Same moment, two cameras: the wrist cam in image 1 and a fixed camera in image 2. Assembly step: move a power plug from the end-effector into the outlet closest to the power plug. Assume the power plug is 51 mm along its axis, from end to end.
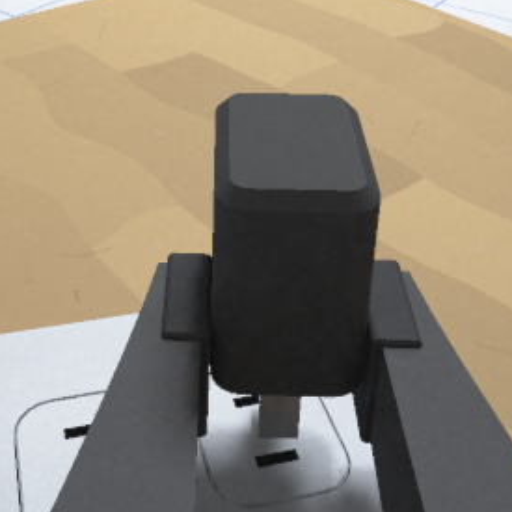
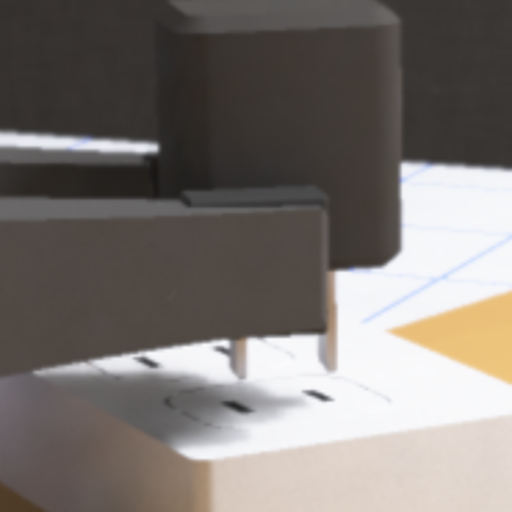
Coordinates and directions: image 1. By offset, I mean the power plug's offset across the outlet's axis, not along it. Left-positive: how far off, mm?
-1.5 mm
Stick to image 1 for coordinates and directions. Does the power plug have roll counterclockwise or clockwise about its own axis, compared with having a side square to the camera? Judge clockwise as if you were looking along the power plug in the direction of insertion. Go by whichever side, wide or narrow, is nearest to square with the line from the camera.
counterclockwise
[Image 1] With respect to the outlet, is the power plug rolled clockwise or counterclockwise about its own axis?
clockwise
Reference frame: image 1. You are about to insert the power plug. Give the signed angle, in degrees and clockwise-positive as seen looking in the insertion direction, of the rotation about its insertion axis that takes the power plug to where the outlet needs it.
-16°
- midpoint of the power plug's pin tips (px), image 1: [275, 405]
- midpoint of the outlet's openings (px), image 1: [264, 427]
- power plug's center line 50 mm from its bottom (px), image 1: [291, 144]
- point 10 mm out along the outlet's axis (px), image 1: [268, 382]
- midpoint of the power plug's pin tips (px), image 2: [283, 372]
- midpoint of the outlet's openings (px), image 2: [278, 401]
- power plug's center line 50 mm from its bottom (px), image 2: [275, 12]
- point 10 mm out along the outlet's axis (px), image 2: [277, 331]
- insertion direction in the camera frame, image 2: [0.00, 0.96, 0.26]
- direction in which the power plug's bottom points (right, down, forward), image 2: [0.01, 0.97, 0.26]
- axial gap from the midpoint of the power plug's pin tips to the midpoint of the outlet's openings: 4.6 mm
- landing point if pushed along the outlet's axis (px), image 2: [283, 404]
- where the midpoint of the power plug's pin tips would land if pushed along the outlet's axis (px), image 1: [274, 426]
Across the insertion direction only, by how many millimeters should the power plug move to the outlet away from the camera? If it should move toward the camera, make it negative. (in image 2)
+1.4 mm
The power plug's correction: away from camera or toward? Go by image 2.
Away from the camera.
